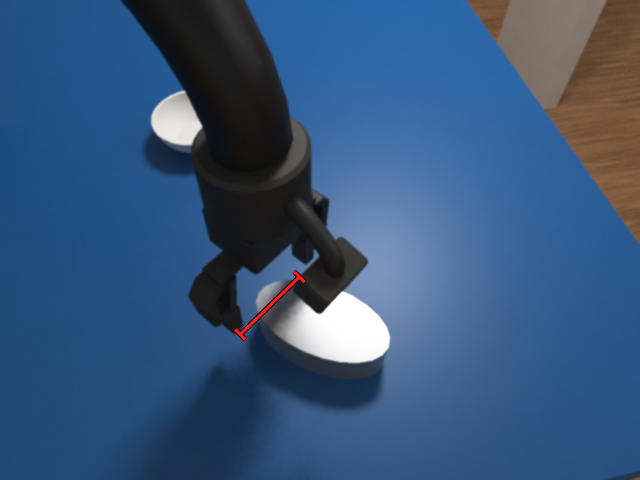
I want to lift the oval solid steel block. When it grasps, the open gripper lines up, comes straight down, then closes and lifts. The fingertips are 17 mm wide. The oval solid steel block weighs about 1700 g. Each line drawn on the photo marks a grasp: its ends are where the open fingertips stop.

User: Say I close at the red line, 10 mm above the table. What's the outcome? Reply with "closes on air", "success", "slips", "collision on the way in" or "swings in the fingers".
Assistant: slips
